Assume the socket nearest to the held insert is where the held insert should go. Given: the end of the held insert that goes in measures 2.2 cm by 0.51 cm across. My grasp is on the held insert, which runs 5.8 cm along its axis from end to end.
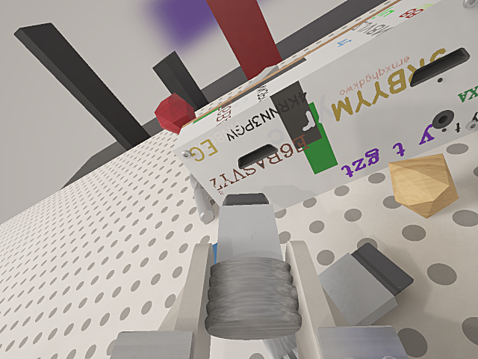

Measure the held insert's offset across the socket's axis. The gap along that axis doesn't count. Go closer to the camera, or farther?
Closer.
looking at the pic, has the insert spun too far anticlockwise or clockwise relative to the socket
clockwise
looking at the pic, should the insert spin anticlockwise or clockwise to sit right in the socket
anticlockwise
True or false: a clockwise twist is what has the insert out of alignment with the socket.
True
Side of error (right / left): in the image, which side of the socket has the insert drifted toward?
Left
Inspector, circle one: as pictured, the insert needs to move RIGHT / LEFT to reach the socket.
Right
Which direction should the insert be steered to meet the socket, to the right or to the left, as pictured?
It should be steered to the right.
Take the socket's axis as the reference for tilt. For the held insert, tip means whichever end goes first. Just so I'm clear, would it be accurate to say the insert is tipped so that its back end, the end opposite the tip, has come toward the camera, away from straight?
Yes
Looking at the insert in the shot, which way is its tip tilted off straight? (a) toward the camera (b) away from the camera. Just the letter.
b
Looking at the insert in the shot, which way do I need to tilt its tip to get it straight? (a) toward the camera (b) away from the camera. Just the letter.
a
